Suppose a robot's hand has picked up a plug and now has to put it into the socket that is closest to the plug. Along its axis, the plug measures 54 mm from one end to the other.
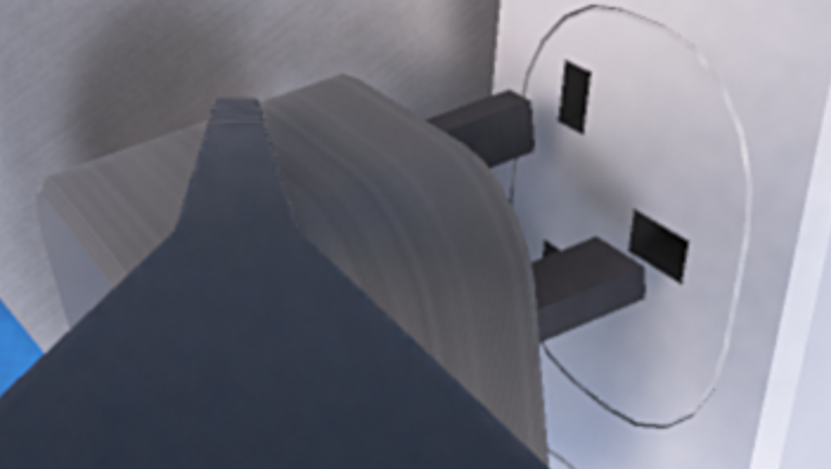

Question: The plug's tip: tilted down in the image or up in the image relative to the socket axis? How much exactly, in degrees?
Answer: 10° up

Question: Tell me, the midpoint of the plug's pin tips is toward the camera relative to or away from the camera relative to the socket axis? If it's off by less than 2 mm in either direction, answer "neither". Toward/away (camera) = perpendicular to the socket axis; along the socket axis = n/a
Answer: neither

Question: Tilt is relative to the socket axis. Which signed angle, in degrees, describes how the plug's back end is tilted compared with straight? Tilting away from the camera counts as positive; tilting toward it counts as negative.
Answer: +6°

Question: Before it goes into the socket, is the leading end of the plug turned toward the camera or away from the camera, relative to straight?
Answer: toward
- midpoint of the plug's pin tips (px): x=581, y=237
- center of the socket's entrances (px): x=613, y=219
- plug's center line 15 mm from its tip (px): x=462, y=285
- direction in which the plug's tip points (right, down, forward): [0.90, -0.35, 0.24]
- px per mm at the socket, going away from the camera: 5.6
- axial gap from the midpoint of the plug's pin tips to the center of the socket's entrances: 4.1 mm
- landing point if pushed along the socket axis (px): x=612, y=231
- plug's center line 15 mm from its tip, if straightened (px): x=462, y=260
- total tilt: 11°
